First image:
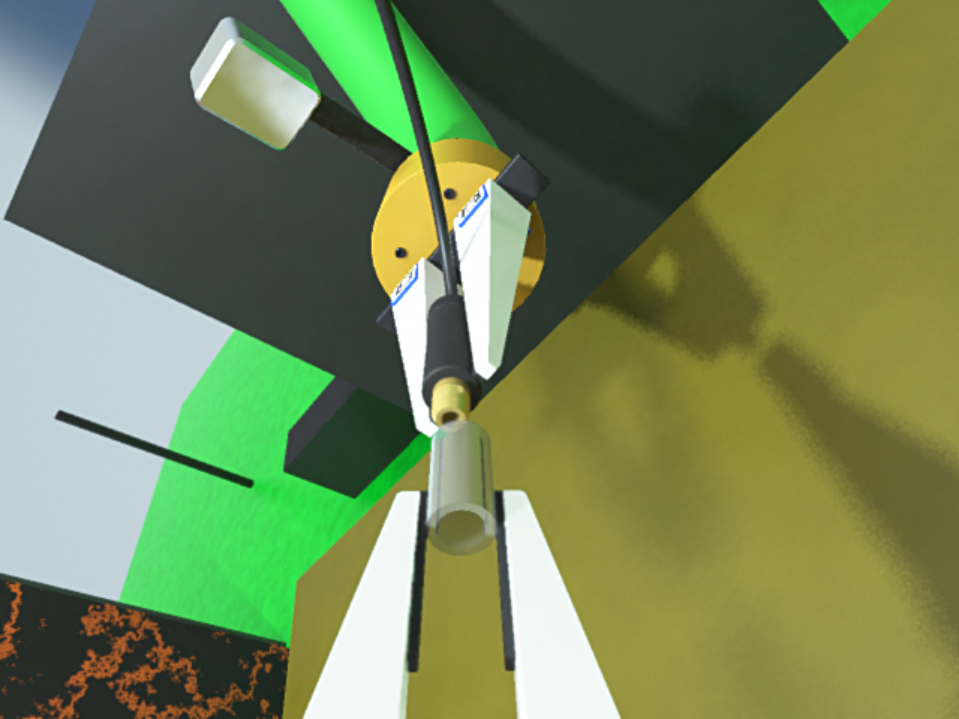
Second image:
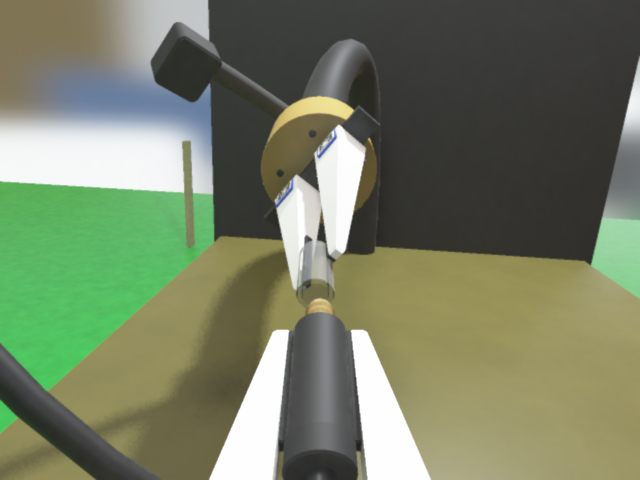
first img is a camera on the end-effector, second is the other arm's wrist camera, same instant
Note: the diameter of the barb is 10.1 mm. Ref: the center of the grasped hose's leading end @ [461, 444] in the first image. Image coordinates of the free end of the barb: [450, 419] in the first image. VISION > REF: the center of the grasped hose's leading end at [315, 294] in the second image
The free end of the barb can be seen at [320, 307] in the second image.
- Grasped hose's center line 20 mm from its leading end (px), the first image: [461, 497]
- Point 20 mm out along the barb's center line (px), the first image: [449, 467]
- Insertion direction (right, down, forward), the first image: [-0.02, -0.48, 0.88]
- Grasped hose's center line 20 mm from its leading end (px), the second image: [315, 267]
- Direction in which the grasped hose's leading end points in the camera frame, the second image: [0.00, 0.47, -0.88]
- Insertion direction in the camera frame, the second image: [0.00, 0.47, -0.88]
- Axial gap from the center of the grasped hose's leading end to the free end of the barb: 1.09 cm
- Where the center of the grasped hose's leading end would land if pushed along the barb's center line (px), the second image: [315, 312]
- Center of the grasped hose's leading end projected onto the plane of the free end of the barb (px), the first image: [461, 419]
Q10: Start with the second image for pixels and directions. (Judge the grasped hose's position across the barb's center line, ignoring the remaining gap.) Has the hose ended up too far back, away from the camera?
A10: Yes
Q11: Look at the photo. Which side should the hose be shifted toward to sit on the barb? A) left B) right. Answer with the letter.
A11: B
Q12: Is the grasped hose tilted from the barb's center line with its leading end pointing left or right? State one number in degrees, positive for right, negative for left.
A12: 0.0
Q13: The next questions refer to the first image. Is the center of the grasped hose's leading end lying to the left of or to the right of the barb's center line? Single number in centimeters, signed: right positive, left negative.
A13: 0.28
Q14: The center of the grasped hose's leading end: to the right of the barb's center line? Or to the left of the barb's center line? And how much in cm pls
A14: 0.28 cm right
